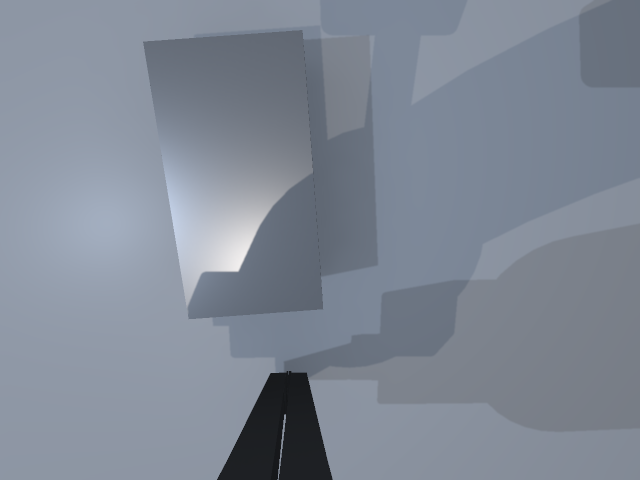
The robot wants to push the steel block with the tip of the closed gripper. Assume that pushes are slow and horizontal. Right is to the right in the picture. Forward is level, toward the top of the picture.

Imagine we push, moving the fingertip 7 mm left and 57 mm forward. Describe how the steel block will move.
It slides along with almost no turn.

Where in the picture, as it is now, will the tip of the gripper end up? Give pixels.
[266, 245]
